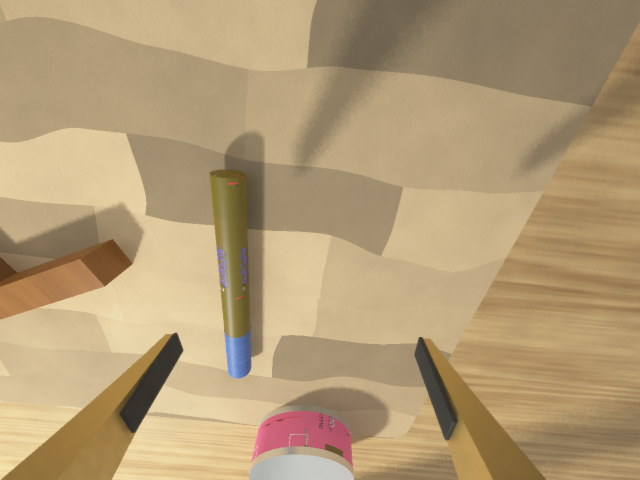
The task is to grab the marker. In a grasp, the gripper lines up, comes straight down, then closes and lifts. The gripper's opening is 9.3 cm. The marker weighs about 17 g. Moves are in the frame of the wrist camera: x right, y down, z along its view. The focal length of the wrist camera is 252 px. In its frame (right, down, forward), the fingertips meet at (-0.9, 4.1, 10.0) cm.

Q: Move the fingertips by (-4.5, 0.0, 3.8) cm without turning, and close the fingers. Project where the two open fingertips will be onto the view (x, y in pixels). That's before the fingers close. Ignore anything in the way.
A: (137, 313) and (306, 316)

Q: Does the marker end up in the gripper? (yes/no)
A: no

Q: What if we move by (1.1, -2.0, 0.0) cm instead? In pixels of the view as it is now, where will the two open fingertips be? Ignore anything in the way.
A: (209, 290) and (444, 294)

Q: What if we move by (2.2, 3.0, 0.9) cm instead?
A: (242, 401) and (459, 406)

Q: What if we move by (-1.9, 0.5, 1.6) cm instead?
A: (159, 338) and (361, 342)
